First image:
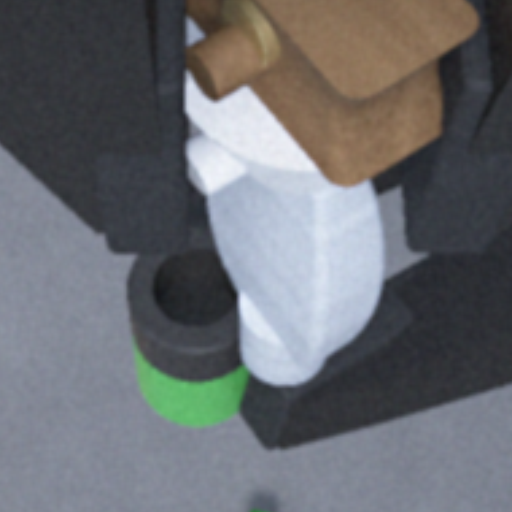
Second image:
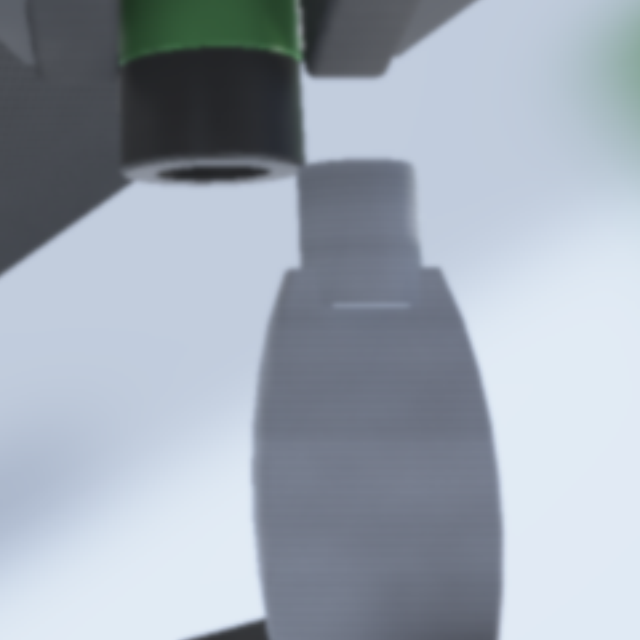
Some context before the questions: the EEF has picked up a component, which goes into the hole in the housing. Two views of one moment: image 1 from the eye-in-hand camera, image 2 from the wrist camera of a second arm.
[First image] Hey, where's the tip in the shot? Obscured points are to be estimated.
[283, 345]
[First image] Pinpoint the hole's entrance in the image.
[195, 286]
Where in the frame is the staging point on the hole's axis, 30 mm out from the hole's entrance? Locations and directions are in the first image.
[191, 146]
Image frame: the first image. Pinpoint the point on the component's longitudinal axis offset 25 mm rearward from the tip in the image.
[292, 238]
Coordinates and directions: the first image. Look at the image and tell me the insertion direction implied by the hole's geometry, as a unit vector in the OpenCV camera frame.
[0.02, 0.50, 0.87]
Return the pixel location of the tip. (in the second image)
[355, 166]
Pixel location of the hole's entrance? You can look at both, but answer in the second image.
[213, 173]
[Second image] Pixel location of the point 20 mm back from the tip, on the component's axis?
[369, 423]
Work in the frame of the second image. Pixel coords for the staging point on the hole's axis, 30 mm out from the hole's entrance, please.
[227, 553]
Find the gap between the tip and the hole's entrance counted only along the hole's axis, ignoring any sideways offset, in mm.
0.2
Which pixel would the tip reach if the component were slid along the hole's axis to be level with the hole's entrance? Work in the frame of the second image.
[355, 164]
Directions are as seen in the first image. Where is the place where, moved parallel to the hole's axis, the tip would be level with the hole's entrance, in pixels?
[283, 346]
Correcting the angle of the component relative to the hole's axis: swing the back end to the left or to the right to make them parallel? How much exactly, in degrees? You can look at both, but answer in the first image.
0.8° right
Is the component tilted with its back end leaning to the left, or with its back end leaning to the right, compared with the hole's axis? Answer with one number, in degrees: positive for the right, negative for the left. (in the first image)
-0.8
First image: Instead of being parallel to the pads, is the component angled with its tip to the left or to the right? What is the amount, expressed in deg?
0.8° right
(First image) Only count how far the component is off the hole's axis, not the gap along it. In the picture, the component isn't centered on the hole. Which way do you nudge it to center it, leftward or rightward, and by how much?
Leftward, 10.0 mm
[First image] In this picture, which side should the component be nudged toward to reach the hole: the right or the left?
It should be nudged toward the left.
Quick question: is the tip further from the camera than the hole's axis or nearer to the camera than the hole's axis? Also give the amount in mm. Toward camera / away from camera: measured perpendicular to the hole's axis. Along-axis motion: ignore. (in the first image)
6.7 mm nearer
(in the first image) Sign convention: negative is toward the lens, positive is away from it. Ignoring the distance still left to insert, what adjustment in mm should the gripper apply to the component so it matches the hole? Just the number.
6.7
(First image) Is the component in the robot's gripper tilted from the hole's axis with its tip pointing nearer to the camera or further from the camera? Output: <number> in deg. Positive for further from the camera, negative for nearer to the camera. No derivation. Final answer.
-0.1
